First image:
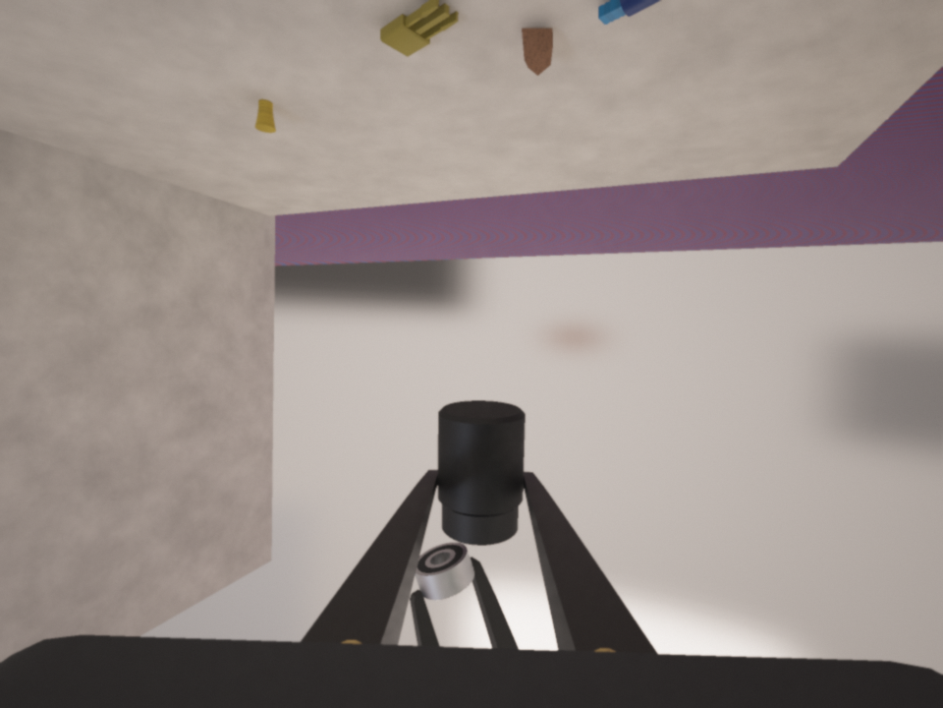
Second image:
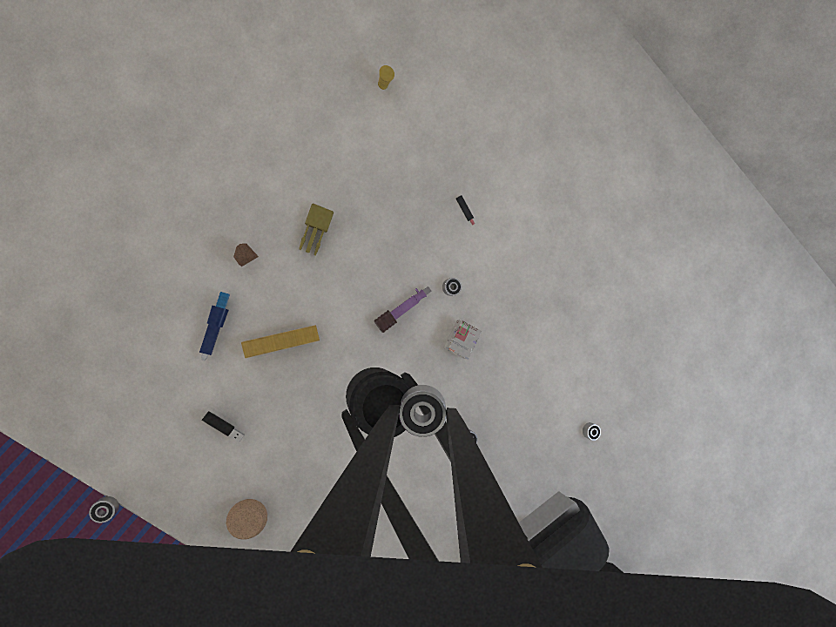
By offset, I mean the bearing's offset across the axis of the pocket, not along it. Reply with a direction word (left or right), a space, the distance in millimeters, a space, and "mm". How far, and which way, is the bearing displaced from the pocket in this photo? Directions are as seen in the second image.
right 15 mm
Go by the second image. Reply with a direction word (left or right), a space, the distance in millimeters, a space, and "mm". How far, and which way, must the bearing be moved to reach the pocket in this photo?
left 15 mm
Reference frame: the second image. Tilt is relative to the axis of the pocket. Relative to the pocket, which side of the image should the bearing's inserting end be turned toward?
Left
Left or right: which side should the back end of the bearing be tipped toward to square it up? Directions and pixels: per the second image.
Right
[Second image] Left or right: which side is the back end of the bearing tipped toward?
Left
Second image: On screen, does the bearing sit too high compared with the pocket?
Yes
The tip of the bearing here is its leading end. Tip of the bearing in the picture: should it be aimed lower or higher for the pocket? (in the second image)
lower
